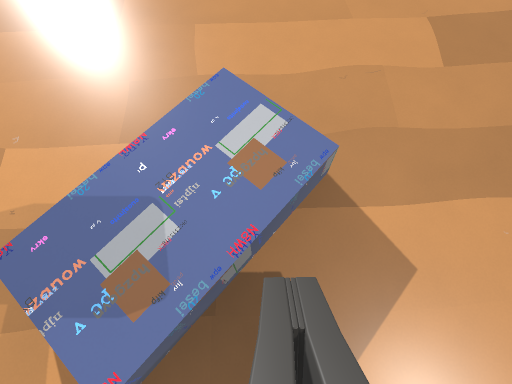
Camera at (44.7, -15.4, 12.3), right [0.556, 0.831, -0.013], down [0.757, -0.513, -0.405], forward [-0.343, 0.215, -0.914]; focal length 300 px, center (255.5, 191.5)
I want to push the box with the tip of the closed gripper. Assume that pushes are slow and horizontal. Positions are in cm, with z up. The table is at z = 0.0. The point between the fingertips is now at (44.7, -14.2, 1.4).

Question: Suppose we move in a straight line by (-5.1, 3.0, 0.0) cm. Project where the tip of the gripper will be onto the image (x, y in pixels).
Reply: (274, 155)

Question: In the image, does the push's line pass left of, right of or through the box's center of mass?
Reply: Right of it

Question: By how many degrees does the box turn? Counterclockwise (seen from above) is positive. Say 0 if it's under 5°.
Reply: 24
